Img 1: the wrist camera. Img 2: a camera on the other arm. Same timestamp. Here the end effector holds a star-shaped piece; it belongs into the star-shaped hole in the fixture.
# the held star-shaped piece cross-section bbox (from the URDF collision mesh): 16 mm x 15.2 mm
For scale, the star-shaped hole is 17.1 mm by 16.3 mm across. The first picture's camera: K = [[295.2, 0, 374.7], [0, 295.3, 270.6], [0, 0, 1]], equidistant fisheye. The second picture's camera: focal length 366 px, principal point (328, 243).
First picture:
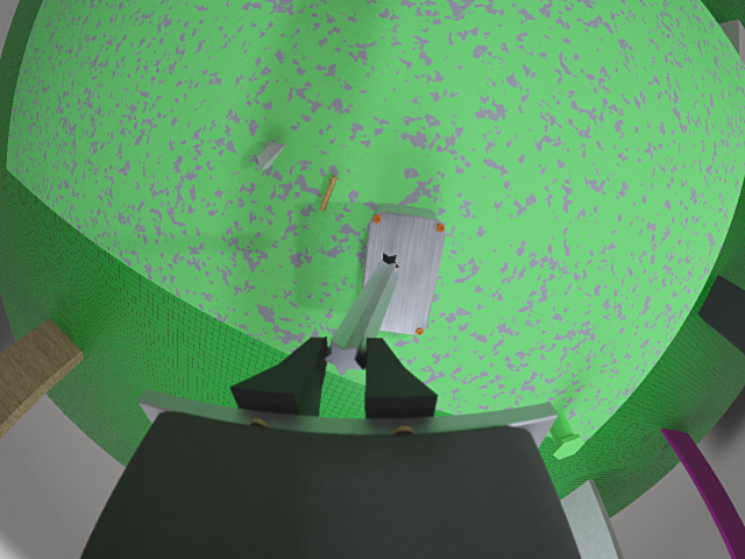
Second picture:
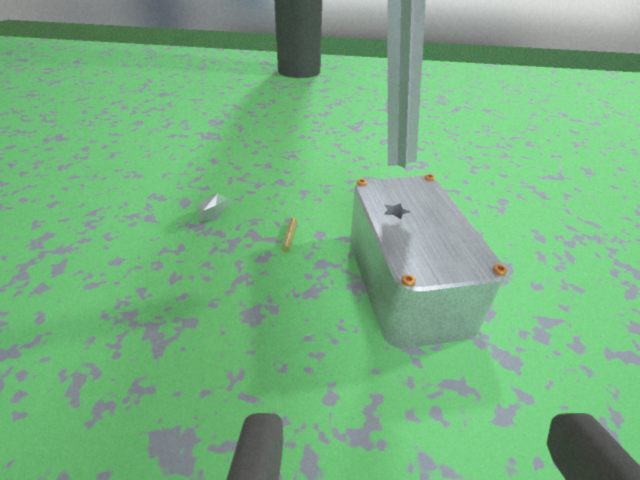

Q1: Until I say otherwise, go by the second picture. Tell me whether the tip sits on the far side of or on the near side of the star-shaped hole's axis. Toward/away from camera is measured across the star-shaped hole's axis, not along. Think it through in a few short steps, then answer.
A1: The second picture: tip at (400, 161), star-shaped hole at (395, 210)
The first picture: tip at (387, 271), star-shaped hole at (388, 262)
Let g be the gap along the axis, d the offset away from the second picture's camera, and s the offset to the right in the second picture
s ≈ -2.1 mm
In the second picture it looks 26.0 mm out along the axis: 0.83 g + 0.56 d = 26.0
In the first picture it looks 5.4 mm out along the axis: 0.34 g - 0.85 d + 0.4 s = 5.4
Solving: g = 28.6 mm, d = 4.1 mm
Answer: far side
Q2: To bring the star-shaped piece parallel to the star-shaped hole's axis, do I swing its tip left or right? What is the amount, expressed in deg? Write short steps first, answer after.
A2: Tip at (400, 161)
50 mm back along its center line: (403, 60)
If it were straight, that would be at (417, 60)
The difference has a component of 14.1 px left
At about 2.26 px/mm, that's 14.1 / 2.26 = 6.2 mm
Its rear end leans asin(6.2 / 50) = 7° that way, so its tip points right
Answer: left, 7°
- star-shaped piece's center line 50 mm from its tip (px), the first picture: (371, 302)
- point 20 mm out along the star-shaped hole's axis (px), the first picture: (387, 272)
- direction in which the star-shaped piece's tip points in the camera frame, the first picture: [0.20, -0.31, 0.93]
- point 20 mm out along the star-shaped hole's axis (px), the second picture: (401, 180)
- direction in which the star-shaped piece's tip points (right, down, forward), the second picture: [0.10, 0.77, 0.64]
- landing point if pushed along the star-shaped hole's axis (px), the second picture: (393, 206)
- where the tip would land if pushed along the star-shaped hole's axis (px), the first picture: (389, 257)
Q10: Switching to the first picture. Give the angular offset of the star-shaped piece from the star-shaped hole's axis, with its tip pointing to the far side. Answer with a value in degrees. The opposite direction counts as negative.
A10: +2
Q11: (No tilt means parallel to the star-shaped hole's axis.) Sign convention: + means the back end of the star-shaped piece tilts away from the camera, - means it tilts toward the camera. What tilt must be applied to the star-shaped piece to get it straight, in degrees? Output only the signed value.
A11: +2
